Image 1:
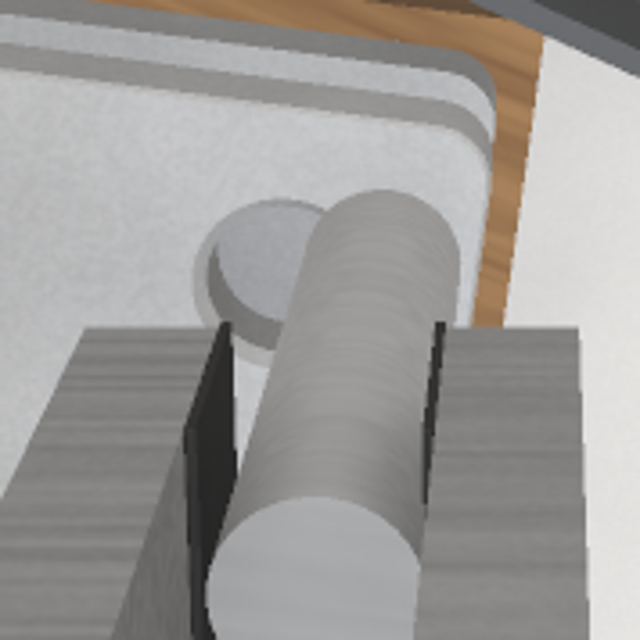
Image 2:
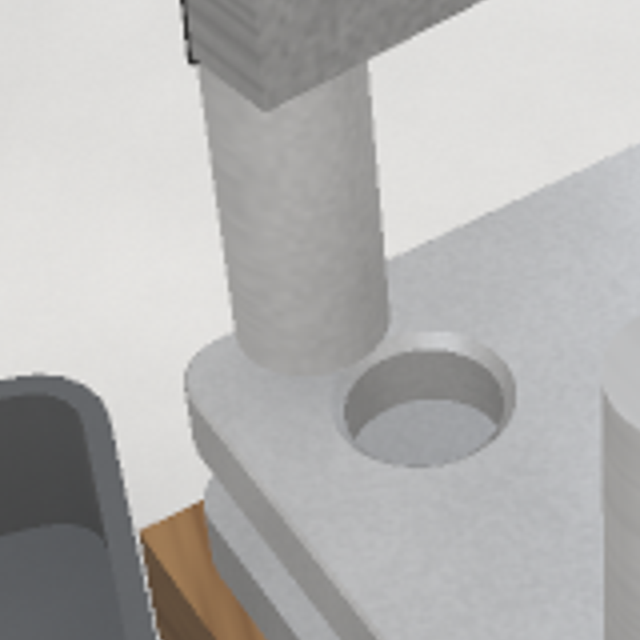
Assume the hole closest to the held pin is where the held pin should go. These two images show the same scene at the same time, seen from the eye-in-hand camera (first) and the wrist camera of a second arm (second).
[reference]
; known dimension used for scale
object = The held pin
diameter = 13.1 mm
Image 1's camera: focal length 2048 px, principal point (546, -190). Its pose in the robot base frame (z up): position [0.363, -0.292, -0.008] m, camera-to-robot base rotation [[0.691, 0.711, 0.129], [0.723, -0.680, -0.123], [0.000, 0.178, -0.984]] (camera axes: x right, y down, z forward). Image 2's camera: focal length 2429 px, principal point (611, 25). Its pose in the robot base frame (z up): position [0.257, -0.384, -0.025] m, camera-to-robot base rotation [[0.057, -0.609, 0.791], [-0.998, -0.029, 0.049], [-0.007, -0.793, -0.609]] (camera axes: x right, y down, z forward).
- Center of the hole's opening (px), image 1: (282, 284)
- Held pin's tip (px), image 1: (382, 263)
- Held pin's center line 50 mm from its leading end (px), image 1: (317, 594)
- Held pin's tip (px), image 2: (312, 320)
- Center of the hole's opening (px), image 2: (423, 397)
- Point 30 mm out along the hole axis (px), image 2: (402, 125)
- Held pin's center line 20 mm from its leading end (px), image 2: (291, 139)
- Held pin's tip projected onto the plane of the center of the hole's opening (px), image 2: (317, 365)
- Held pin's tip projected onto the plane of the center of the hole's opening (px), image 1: (387, 238)
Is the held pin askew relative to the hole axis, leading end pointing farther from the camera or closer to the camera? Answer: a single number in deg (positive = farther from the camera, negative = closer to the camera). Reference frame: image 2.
0.0
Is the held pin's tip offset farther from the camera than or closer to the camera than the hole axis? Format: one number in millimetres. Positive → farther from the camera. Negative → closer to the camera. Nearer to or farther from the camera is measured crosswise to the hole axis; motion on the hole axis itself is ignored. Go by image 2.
5.1
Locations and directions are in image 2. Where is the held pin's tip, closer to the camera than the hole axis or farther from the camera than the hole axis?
Farther
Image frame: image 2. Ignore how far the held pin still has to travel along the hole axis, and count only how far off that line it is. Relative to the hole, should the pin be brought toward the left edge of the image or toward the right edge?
It should be brought toward the right edge.
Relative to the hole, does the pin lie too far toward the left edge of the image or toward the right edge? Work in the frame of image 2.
It lies too far toward the left edge.
